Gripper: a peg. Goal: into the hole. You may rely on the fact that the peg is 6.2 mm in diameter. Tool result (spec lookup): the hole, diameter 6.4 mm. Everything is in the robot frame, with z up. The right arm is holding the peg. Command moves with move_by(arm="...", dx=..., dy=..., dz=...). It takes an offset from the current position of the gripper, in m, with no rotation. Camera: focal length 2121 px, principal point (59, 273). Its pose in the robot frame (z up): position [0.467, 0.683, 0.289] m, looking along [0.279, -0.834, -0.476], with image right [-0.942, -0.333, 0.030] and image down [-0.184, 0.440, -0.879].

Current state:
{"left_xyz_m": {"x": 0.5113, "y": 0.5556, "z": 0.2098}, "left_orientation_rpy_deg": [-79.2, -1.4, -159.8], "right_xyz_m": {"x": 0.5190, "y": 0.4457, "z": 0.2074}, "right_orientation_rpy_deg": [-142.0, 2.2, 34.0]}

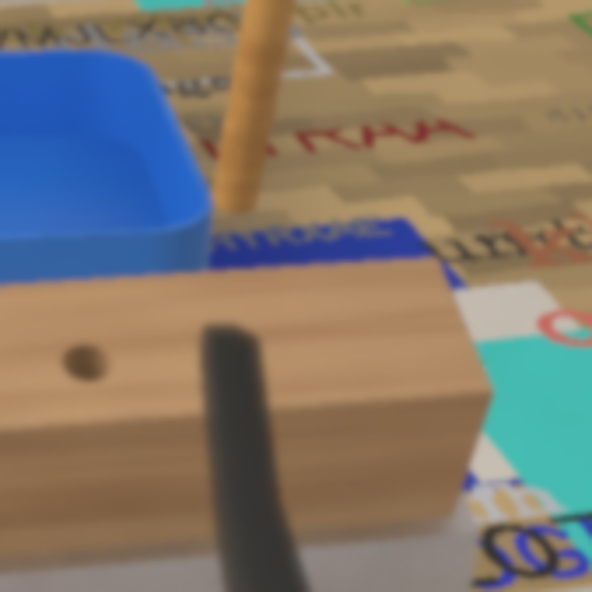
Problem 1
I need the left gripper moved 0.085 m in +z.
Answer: move_by(arm="left", dx=0.0000, dy=0.0000, dz=0.0850)
